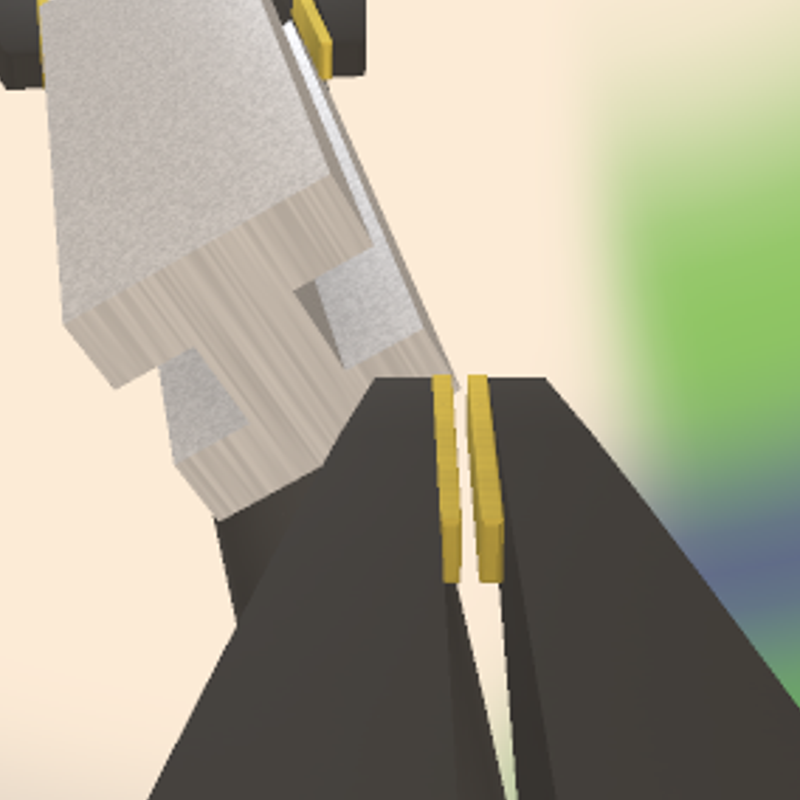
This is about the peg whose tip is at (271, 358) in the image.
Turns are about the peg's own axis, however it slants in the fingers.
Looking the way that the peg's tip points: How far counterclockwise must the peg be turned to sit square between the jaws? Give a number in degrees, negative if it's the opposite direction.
29
